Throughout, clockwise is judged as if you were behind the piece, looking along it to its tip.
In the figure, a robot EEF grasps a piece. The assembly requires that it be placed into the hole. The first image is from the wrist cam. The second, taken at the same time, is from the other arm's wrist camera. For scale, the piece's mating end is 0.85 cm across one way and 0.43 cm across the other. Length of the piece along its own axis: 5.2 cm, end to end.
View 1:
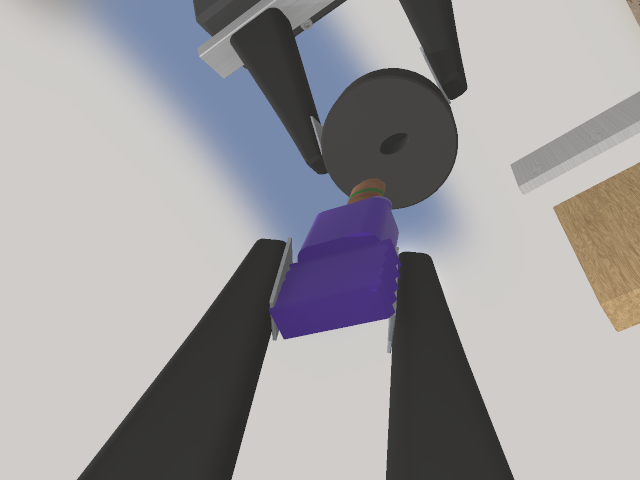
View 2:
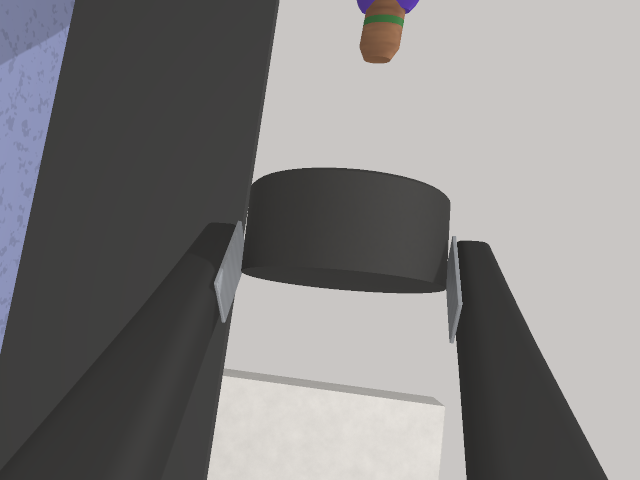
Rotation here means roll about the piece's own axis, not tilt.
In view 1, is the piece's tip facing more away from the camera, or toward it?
Away
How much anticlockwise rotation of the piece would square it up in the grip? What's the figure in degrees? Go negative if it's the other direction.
-24
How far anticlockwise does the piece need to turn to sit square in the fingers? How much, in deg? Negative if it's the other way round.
-24
